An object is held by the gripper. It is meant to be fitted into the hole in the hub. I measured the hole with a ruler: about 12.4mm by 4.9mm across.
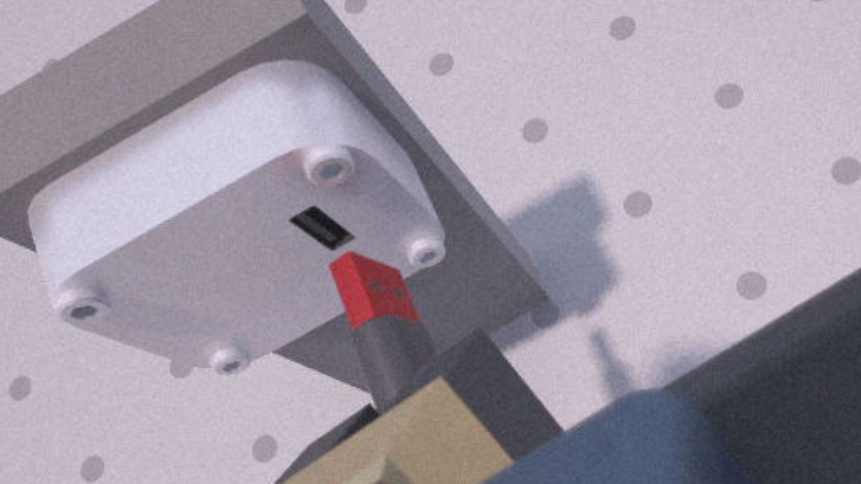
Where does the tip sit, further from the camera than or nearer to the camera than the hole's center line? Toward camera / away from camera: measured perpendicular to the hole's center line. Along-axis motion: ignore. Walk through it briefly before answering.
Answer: Tip at (364, 266), hole at (323, 229)
Gap along the axis ≈ 9.5 mm
Pushed straight in, it lands at (344, 218)
Its miss has a component of 4.0 px nearer to the camera
Scale that way ≈ 3.79 px/mm
Offset = 4.0 / 3.79 = 1.1 mm
Final answer: Nearer

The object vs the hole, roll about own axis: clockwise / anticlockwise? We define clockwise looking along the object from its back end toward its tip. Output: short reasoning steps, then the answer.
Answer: Across its tip, its midline runs from (354, 273) to (375, 259)
Matched to the hole, that would run from (352, 272) to (377, 260)
So it's rolled about 12° anticlockwise
Final answer: Anticlockwise

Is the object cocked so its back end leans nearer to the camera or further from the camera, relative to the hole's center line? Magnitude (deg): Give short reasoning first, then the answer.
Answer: Tip at (364, 266)
10 mm back along its center line: (385, 320)
If it were straight, that would be at (386, 318)
The difference has a component of 1.4 px further from the camera
At about 3.11 px/mm, that's 1.4 / 3.11 = 0.5 mm
Its back end leans asin(0.5 / 10) = 3° that way, so its tip points nearer to the camera
Final answer: 3° further

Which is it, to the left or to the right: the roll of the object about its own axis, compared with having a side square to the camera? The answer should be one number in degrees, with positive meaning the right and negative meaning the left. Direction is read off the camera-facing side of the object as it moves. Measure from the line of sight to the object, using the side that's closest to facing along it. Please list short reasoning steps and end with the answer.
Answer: Across its tip, its midline runs from (354, 273) to (375, 259)
Square to the camera, that would run from (350, 270) to (378, 262)
So it's rolled about 32° to the left
Final answer: -32
